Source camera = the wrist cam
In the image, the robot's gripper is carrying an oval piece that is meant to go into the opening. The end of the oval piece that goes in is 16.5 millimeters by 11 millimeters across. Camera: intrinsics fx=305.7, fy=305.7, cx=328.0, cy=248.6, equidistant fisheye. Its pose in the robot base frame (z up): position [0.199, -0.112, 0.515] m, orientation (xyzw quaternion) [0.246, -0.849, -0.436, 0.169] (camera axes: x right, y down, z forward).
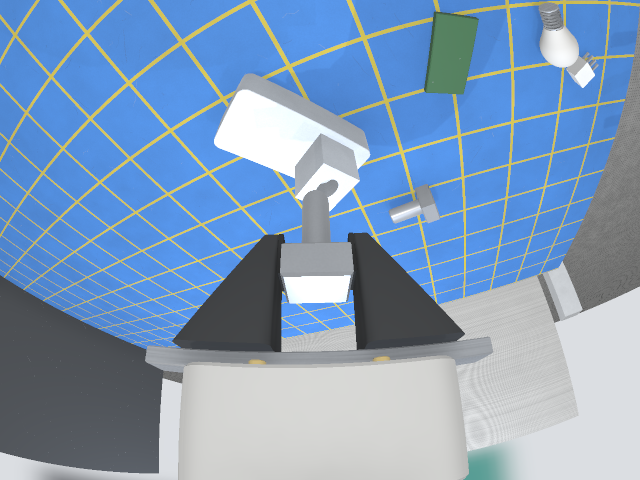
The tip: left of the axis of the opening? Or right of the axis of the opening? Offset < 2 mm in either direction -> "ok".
left
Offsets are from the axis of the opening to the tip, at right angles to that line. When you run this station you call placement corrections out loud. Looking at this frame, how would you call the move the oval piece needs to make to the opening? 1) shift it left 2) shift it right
2
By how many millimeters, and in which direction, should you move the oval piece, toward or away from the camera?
31.3 mm away from the camera
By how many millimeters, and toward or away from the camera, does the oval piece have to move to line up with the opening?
31.3 mm away from the camera.
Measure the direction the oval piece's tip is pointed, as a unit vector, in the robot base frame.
[-0.01, -0.04, -1.00]
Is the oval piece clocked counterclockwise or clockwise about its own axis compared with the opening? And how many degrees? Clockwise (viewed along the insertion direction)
33.3 degrees counterclockwise
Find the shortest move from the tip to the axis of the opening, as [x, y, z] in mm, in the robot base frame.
[-23.6, 21.5, 0.0]
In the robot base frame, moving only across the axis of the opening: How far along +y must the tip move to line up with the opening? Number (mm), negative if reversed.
21.5
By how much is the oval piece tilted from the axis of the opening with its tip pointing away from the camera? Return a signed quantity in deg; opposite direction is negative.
-1.1
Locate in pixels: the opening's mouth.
(326, 189)
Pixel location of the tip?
(315, 201)
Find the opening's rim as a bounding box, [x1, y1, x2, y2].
[315, 179, 338, 198]
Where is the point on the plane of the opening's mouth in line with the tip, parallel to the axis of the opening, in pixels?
(312, 146)
